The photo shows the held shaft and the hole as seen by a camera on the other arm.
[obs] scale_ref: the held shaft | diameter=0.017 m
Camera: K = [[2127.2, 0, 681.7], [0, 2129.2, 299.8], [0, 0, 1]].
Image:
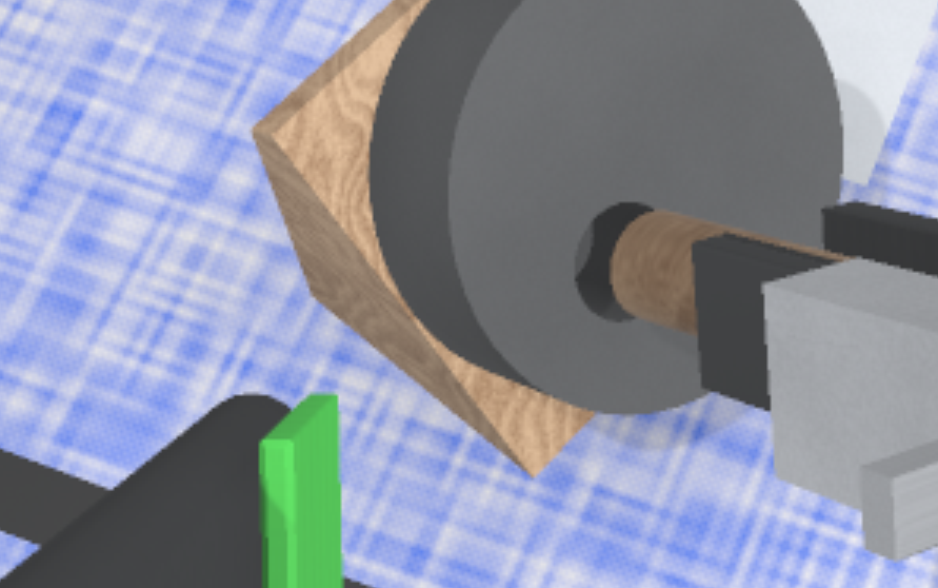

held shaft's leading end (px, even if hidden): [650, 263]
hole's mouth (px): [625, 262]
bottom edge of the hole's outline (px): [608, 320]
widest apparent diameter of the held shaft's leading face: 90 px
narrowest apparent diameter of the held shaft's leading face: 71 px
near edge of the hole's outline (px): [577, 247]
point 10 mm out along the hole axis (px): [662, 273]
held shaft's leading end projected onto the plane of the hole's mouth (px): [626, 256]
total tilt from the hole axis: 0°
